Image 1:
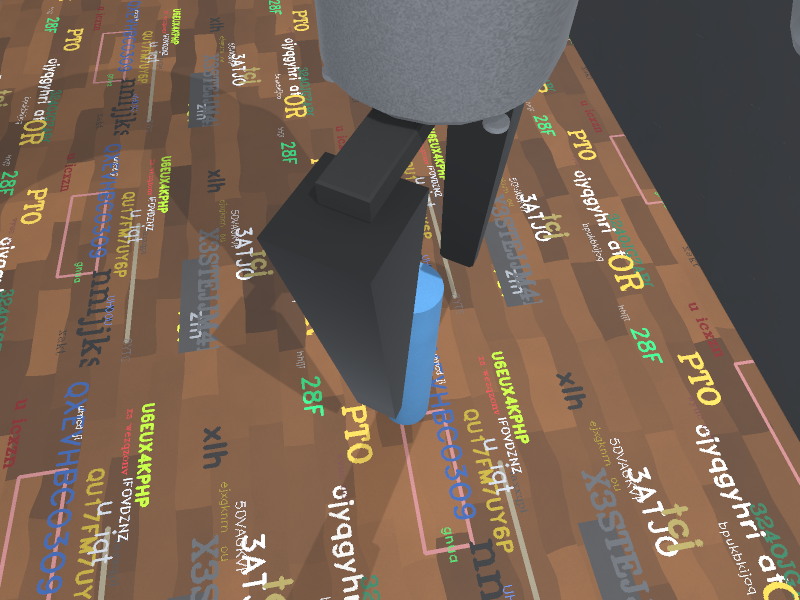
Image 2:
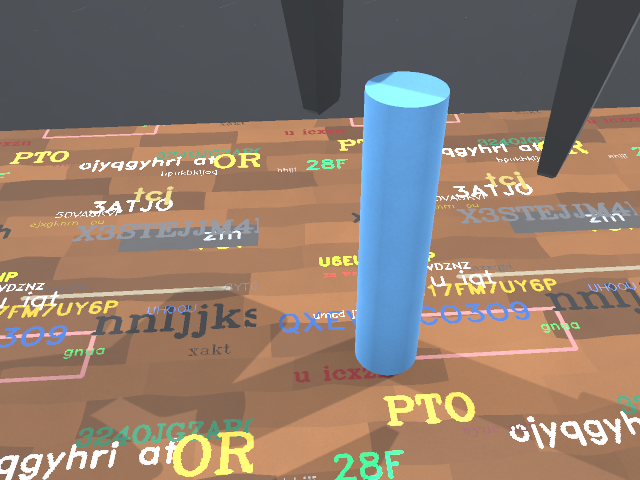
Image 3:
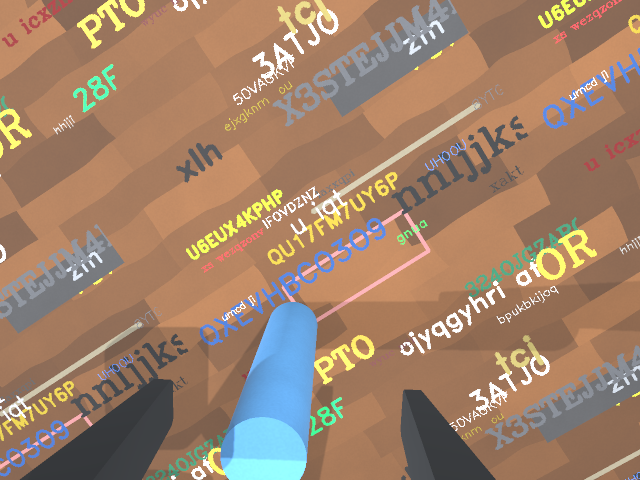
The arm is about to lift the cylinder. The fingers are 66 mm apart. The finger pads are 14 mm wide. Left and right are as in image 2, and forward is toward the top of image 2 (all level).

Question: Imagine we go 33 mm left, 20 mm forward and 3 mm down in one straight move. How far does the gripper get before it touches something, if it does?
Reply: About 27 mm
